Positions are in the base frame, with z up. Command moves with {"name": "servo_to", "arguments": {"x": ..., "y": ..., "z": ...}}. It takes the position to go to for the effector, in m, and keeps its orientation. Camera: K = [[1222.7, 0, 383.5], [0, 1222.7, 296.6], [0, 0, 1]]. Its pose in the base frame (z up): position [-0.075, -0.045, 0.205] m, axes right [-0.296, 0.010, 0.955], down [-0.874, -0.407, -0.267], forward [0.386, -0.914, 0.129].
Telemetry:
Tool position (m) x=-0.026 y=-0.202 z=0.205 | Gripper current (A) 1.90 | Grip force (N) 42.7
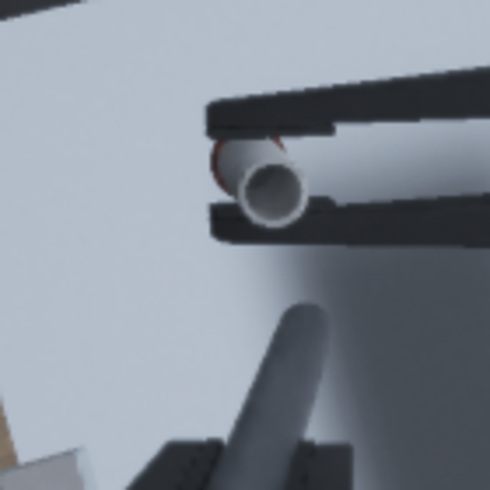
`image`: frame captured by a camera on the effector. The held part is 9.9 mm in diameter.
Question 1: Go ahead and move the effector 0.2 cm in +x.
{"name": "servo_to", "arguments": {"x": -0.024, "y": -0.202, "z": 0.205}}

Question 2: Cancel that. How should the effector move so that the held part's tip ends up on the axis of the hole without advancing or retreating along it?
{"name": "servo_to", "arguments": {"x": -0.009, "y": -0.187, "z": 0.206}}
